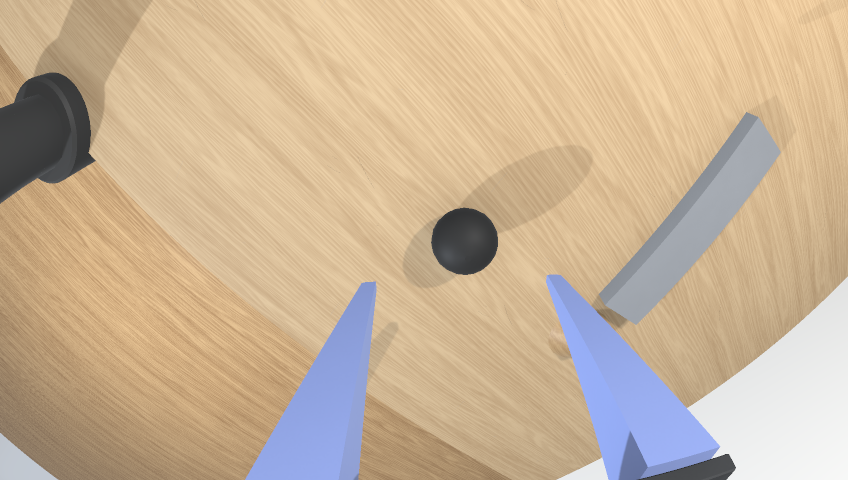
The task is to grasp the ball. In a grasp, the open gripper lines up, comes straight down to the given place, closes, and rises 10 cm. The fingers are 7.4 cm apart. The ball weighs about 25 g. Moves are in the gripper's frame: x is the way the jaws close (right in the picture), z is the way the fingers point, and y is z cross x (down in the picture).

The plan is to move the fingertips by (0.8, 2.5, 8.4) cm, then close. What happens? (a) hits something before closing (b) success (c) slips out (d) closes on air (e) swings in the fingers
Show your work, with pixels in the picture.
Open fingertips: (404, 240) and (519, 236)
Their height above the table: 2.5 cm
Way in: clear.
The fingers overlap it by 1.8 cm from their tips.
Width at the pads: 4.1 cm
Once gripped, the pads press on it about 15° from head-on.
Weight: about 25 g
Center of mass: (464, 241), 0.4 cm horizontally from the middle of where it's gripped
The pads can hold that.
Answer: b
